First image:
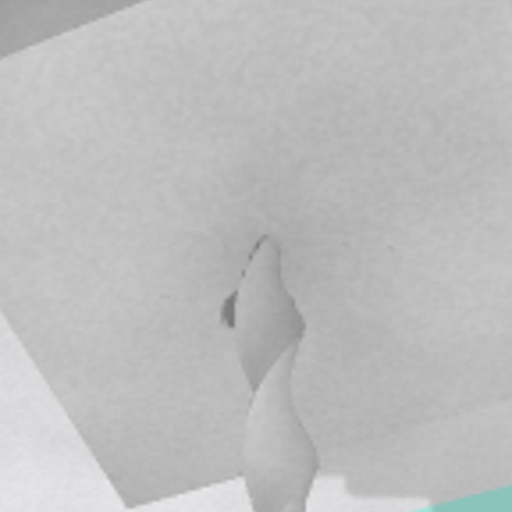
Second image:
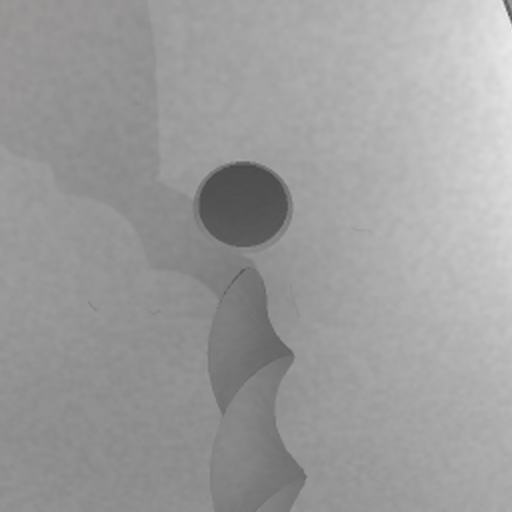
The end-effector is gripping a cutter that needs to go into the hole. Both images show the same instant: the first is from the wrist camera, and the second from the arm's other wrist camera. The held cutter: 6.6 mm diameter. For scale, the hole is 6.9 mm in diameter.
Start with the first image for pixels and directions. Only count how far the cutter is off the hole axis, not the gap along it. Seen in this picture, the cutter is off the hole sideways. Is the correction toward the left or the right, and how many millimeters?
Toward the left, 1.2 mm
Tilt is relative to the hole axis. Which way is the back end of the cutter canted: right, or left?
It's canted left.
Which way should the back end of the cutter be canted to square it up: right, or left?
It should be canted right.
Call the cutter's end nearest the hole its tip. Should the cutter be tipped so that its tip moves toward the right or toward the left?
Its tip should move toward the left.
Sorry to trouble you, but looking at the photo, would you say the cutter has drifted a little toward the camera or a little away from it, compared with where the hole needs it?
toward
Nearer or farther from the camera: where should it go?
farther
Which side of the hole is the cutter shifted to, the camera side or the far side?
The camera side, 7.6 mm.
